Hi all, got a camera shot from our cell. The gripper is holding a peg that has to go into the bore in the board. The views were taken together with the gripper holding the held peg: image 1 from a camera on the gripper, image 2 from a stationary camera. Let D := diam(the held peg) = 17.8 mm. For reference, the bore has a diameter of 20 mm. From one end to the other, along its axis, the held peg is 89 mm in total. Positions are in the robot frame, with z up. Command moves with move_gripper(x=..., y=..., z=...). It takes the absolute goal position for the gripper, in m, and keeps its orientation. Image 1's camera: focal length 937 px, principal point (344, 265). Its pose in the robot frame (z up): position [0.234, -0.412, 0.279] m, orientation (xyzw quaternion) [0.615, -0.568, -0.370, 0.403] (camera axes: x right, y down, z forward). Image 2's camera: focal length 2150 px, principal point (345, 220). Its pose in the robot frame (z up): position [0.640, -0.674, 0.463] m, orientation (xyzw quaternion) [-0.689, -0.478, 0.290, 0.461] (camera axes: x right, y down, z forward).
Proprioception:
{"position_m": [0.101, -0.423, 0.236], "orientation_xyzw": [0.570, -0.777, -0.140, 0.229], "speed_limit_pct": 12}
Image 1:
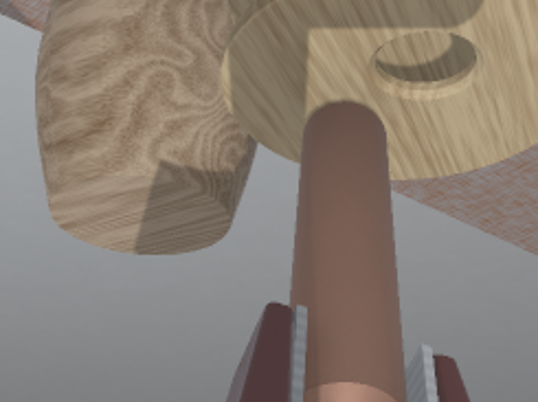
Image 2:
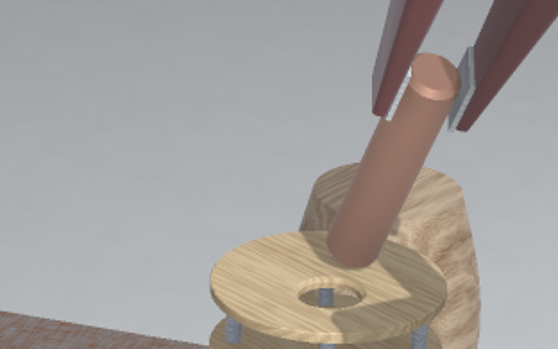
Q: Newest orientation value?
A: [0.570, -0.777, -0.140, 0.229]
